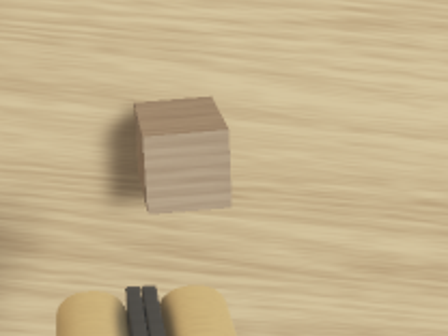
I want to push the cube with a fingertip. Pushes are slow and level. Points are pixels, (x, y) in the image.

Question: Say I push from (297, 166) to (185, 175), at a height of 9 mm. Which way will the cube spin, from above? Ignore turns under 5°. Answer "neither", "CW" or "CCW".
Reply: CW
